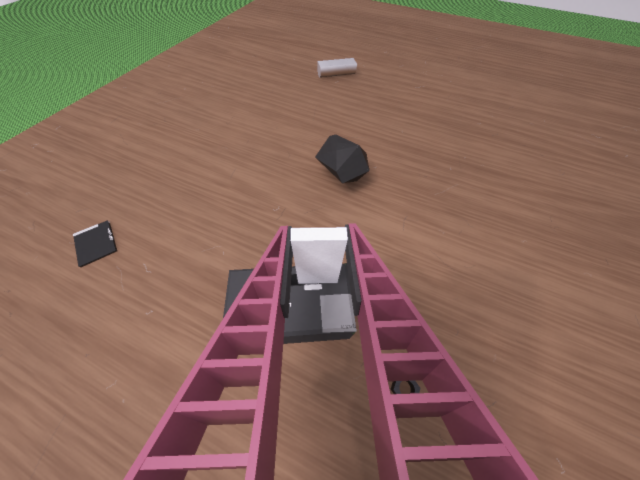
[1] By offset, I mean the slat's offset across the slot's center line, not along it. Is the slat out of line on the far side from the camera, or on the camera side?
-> On the camera side, 1.0 mm.
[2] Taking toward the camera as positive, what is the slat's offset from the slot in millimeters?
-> 1.0 mm
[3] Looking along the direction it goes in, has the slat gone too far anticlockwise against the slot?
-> No
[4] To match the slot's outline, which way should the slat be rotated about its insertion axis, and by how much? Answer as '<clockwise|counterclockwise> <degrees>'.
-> counterclockwise 3
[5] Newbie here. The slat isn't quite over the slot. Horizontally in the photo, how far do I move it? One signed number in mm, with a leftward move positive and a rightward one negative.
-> +10.1 mm
